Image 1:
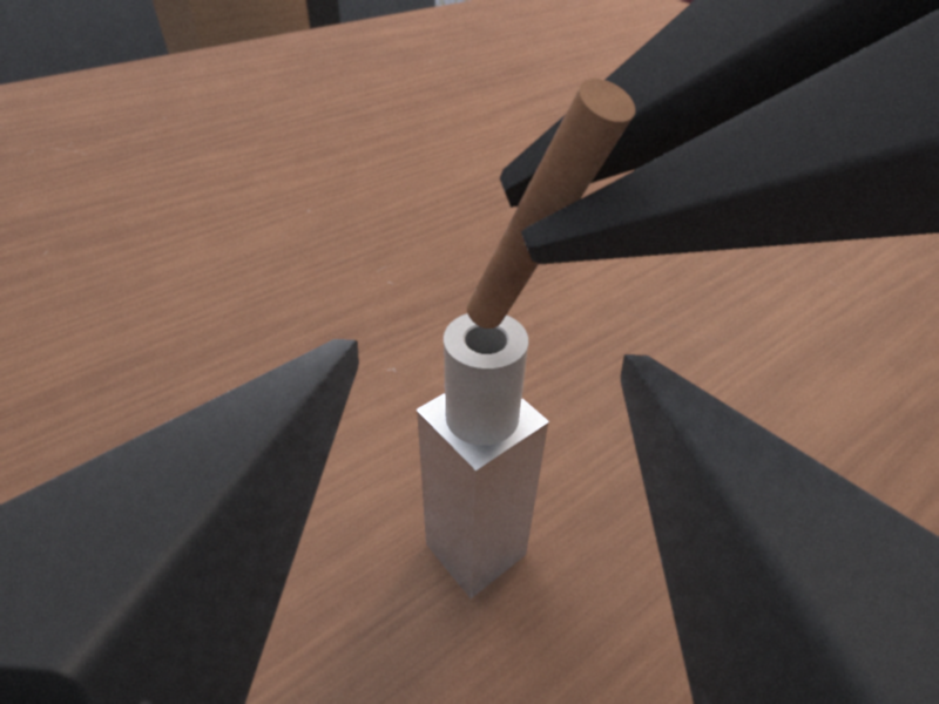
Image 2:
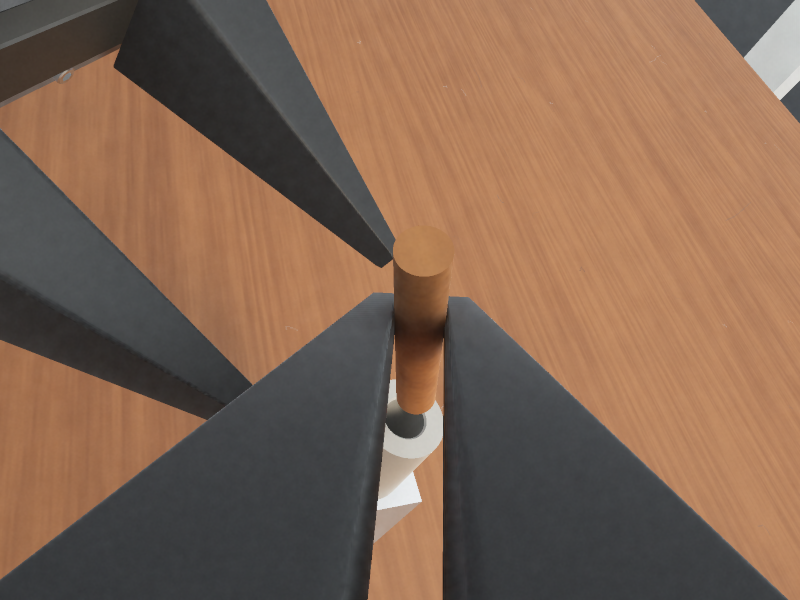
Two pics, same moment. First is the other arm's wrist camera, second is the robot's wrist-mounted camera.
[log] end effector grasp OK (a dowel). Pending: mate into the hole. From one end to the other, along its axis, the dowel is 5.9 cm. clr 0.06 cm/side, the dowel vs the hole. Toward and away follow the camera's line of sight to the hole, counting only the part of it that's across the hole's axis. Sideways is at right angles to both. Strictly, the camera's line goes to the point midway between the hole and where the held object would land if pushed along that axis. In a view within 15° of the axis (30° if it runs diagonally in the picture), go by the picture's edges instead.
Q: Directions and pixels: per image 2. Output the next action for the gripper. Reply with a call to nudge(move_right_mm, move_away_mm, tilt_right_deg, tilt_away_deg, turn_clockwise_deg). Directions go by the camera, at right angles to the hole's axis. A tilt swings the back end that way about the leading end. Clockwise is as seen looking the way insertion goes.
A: nudge(1.3, -0.2, 12, 19, 0)
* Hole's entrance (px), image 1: (486, 338)
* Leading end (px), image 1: (485, 311)
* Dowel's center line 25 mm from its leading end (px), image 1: (524, 243)
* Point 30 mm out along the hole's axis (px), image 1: (491, 230)
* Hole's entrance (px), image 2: (404, 417)
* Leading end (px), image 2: (415, 395)
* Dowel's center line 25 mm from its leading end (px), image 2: (418, 348)
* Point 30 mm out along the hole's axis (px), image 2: (458, 352)
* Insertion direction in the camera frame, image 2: [-0.36, 0.57, 0.74]
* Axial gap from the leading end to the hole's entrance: 9.3 mm
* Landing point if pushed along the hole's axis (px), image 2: (401, 413)
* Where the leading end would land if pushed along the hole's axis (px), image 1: (484, 341)
